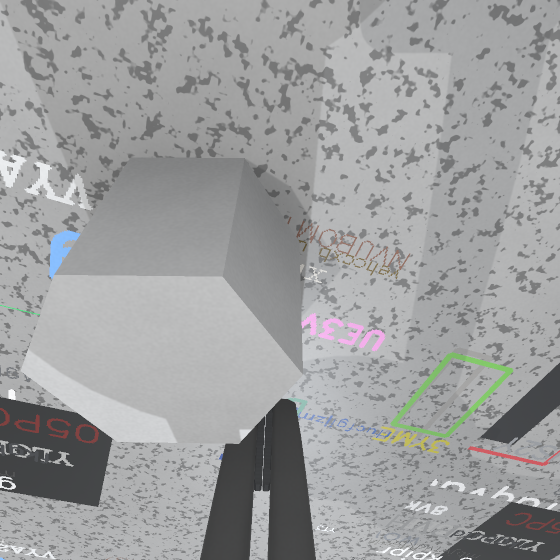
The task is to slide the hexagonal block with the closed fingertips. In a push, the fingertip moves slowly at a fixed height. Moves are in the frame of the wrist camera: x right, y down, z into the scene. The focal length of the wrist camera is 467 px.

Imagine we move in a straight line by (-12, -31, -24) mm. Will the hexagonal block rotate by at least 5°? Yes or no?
No

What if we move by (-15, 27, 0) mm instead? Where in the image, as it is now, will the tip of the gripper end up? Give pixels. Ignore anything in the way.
(218, 489)
